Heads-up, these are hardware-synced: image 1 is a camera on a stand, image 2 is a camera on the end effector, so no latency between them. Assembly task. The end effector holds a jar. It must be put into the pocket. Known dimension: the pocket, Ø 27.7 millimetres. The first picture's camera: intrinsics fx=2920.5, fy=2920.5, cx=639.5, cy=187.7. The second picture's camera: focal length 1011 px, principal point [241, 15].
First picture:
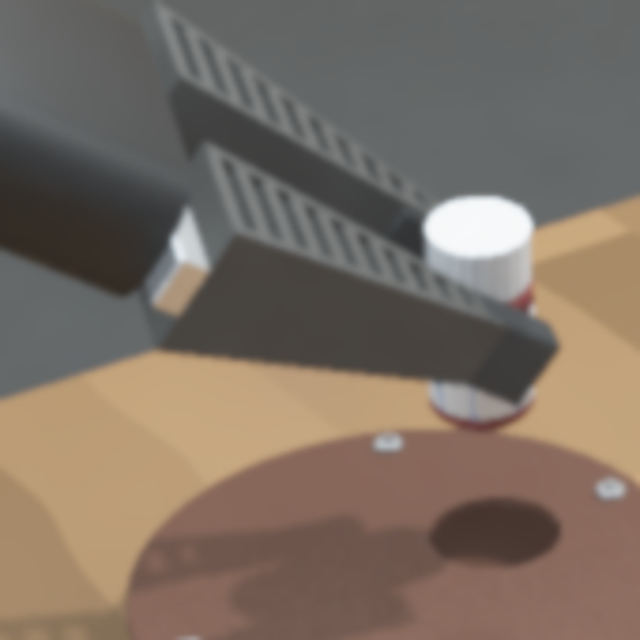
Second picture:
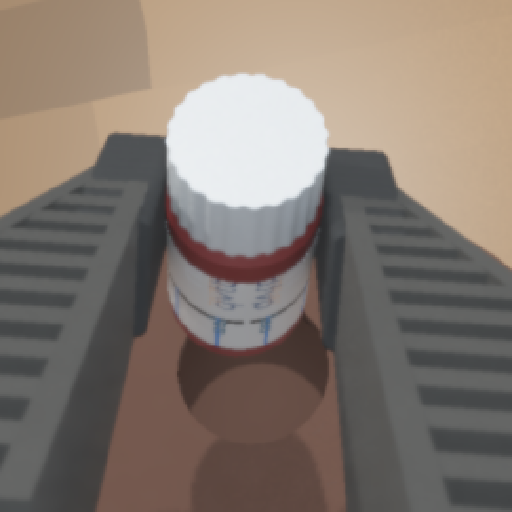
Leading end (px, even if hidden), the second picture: [237, 295]
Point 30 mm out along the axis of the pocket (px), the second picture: [239, 289]
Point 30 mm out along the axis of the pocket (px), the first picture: [488, 407]
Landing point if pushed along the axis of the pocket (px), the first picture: [488, 533]
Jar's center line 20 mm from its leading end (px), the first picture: [480, 326]
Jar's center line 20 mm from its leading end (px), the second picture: [241, 232]
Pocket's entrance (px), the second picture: [253, 365]
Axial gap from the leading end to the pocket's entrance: 30.5 mm
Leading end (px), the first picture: [482, 406]
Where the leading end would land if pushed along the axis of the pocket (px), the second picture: [251, 373]
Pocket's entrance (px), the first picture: [495, 532]

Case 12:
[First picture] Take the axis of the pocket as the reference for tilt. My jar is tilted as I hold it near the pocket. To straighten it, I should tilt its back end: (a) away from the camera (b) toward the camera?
a

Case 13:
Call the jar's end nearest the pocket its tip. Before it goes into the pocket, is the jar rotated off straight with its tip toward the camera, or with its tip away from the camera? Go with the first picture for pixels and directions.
It's rotated with its tip away from the camera.

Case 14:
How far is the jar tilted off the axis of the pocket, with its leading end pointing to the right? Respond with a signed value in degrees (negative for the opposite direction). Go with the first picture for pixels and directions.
-2

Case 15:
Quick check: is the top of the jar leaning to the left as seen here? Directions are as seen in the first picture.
No.

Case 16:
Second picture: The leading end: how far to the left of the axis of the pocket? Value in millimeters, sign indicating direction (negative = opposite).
0.5
